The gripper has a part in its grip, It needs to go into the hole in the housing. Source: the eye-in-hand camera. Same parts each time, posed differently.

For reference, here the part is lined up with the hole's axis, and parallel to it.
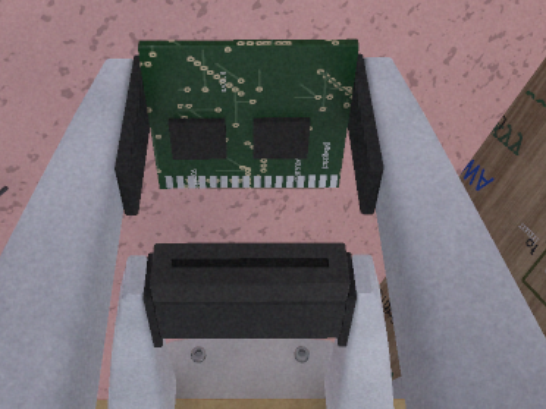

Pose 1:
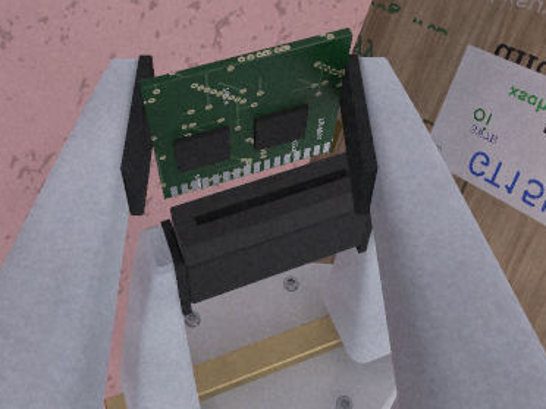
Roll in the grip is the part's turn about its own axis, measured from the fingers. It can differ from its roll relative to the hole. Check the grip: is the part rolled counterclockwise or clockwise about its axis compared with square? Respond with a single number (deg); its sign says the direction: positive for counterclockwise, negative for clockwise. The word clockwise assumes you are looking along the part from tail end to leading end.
17.8
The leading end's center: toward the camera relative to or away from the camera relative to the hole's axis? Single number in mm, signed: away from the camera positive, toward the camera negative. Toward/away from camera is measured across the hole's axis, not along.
-2.5
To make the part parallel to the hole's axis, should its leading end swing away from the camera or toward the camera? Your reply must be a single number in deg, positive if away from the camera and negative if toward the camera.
-6.0
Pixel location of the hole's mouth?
x=273, y=196
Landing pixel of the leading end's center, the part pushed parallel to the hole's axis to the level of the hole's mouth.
x=248, y=206
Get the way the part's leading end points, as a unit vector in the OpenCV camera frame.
[0.01, 0.61, 0.79]

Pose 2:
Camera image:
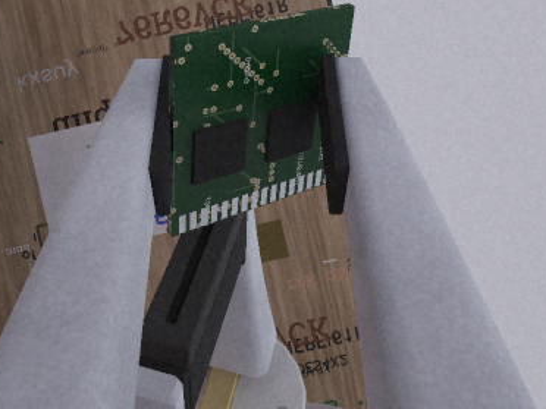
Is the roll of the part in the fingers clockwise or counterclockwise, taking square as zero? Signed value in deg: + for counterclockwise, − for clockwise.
32.3
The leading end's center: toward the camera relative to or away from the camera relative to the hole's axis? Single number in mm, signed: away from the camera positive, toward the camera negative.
-9.2
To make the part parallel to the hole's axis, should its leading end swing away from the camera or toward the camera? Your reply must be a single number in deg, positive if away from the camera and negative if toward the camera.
11.2
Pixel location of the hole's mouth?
x=198, y=252
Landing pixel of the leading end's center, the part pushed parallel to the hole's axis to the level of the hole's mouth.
x=250, y=290
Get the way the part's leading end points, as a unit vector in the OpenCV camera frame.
[-0.06, 0.90, 0.43]

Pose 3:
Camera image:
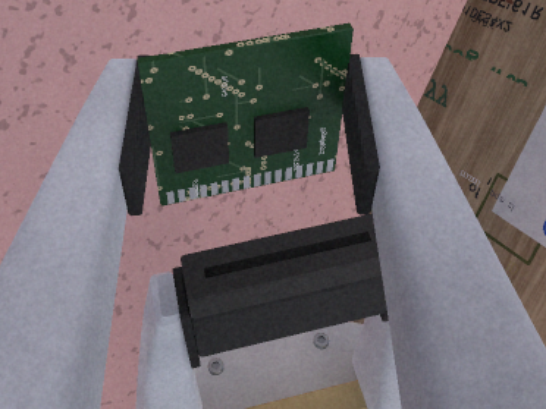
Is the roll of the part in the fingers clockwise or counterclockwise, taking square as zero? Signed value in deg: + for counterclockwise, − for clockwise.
13.6
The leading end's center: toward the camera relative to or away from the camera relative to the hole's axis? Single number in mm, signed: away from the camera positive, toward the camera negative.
4.8
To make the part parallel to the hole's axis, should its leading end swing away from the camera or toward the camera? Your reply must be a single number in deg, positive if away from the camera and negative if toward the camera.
0.4
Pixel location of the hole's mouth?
x=288, y=254
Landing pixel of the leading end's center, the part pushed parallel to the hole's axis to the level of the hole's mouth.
x=251, y=233
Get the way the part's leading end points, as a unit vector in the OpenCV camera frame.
[0.01, 0.73, 0.68]

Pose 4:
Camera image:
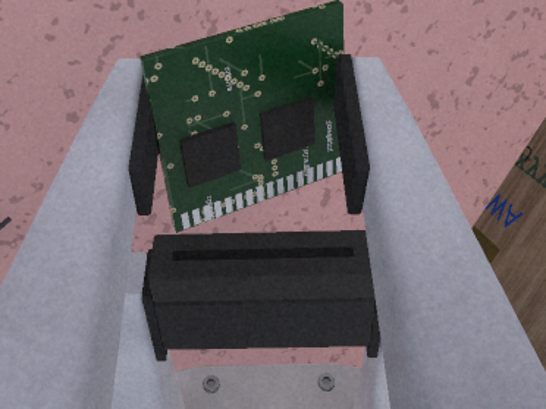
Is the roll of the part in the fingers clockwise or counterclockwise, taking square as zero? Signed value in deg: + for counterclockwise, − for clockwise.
23.2
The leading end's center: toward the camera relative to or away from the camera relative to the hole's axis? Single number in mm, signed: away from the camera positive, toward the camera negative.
3.8
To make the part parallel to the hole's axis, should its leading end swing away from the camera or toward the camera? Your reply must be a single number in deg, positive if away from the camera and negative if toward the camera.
6.2
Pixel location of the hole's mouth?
x=262, y=253
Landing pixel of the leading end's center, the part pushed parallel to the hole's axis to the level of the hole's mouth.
x=263, y=236
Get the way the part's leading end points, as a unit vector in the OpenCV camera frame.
[0.08, 0.84, 0.54]
